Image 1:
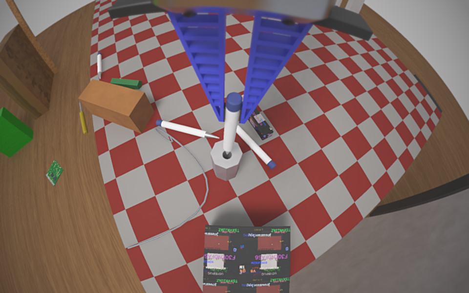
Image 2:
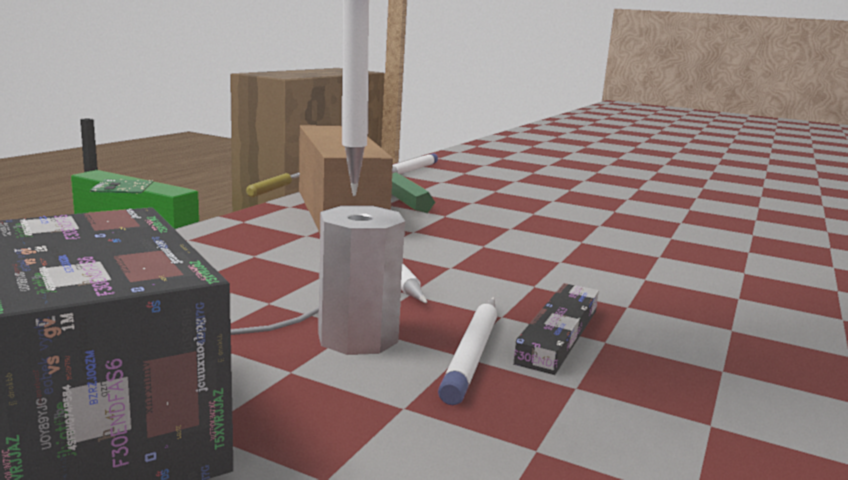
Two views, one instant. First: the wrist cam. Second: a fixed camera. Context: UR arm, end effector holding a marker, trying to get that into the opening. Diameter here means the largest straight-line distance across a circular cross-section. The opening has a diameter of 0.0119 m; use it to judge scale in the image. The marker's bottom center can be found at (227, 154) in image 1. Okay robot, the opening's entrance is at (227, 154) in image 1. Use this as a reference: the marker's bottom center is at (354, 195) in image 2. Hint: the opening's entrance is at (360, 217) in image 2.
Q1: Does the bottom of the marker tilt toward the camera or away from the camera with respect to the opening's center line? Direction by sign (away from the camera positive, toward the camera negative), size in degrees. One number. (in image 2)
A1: 3
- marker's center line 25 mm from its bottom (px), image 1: (228, 146)
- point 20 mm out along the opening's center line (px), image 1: (227, 148)
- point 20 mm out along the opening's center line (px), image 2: (361, 175)
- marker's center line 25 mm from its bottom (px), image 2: (354, 142)
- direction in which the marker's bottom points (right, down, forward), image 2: [-0.04, 0.94, 0.34]
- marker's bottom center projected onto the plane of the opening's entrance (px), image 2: (353, 218)
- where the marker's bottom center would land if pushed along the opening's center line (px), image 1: (227, 157)
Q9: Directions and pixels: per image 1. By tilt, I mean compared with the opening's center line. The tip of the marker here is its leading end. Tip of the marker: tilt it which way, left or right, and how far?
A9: 2° to the right
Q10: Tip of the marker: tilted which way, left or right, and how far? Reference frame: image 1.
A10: 2° to the left
